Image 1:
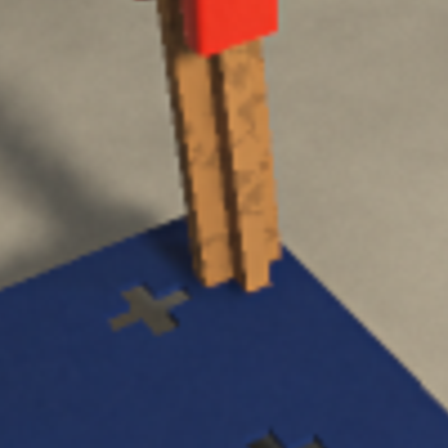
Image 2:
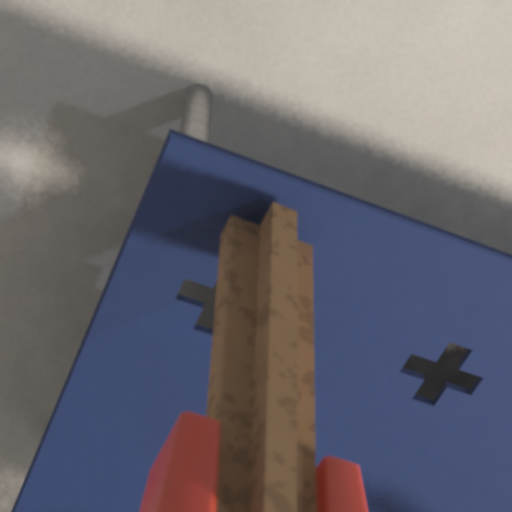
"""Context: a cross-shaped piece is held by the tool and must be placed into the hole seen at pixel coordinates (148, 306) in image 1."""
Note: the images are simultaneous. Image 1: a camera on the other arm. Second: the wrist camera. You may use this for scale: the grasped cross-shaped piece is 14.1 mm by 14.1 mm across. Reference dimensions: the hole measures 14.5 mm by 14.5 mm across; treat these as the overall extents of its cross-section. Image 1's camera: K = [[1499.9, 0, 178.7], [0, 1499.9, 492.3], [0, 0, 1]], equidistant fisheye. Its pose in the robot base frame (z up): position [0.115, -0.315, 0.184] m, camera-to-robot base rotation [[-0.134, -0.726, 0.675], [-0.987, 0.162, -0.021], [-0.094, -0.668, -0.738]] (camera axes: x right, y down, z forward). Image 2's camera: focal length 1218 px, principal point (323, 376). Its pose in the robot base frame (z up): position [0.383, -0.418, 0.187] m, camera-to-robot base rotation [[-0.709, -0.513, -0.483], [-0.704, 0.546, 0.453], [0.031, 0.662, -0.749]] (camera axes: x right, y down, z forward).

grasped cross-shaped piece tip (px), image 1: (238, 269)
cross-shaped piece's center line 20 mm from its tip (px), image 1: (227, 171)
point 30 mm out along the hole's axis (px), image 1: (126, 156)
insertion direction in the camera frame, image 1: [0.09, 0.67, 0.74]
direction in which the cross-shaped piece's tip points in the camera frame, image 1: [0.11, 0.67, 0.74]
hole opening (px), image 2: (220, 302)
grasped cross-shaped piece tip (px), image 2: (267, 237)
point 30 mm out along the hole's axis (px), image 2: (214, 426)
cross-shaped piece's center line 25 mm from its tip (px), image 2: (263, 338)
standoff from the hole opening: 1 mm
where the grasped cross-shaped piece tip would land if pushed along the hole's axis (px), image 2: (267, 232)
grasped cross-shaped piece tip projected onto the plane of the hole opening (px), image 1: (238, 275)
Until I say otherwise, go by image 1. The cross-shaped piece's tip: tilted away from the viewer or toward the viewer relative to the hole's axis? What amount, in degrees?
0 degrees
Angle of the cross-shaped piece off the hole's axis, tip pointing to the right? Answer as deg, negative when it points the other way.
1
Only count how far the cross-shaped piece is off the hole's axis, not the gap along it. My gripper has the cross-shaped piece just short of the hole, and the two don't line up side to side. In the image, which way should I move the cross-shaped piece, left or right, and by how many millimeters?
Left, 15 mm
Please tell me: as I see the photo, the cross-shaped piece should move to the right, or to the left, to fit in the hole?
To the left
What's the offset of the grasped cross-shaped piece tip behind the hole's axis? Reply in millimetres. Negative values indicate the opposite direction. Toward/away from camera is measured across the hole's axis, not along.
5
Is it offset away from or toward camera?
Away
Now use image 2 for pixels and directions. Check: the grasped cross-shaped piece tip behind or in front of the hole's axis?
in front
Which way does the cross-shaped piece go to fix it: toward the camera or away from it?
Away from the camera, 15 mm.
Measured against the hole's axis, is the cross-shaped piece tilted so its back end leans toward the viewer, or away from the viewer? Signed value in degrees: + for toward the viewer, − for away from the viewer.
-1
